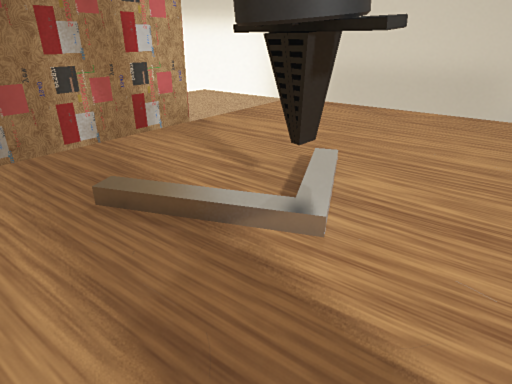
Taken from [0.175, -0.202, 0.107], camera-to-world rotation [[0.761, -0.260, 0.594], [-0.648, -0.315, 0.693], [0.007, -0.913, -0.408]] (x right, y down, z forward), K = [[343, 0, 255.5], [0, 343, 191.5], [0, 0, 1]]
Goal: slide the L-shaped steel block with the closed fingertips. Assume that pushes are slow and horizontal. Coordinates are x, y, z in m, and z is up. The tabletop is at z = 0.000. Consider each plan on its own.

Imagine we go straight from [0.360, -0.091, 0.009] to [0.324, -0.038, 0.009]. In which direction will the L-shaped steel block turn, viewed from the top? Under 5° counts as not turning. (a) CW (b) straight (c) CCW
b

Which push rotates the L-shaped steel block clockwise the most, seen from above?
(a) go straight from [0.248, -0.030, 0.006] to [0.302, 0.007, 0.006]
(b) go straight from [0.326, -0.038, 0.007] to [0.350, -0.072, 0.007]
(a)

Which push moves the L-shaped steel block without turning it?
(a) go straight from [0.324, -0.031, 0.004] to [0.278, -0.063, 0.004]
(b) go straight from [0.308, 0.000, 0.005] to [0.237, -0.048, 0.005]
(a)

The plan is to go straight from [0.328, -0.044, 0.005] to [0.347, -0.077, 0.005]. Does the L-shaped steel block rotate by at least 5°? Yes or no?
No

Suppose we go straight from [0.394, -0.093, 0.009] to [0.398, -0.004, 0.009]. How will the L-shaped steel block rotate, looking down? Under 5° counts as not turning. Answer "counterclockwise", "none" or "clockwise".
counterclockwise
